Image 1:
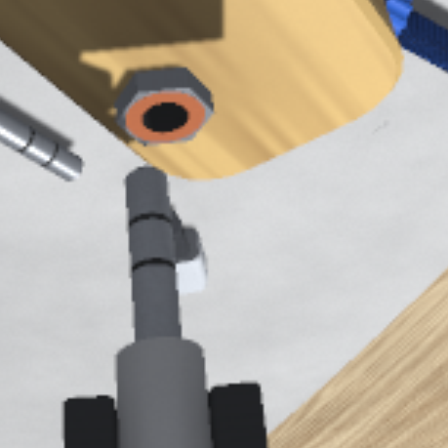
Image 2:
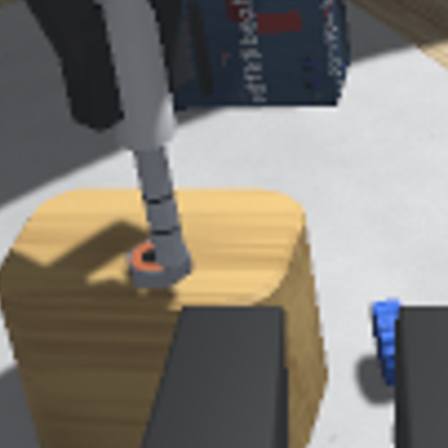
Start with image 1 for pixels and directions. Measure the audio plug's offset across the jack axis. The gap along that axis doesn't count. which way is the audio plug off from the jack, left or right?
left
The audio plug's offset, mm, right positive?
-3.8 mm
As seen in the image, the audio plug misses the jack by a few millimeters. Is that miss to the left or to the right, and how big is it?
To the left, 3.8 mm
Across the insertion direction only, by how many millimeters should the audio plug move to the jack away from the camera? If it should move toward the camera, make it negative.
-8.8 mm
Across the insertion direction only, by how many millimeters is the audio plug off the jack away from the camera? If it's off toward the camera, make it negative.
+8.8 mm
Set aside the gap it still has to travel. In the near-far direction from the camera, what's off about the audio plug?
It's too far from the camera.
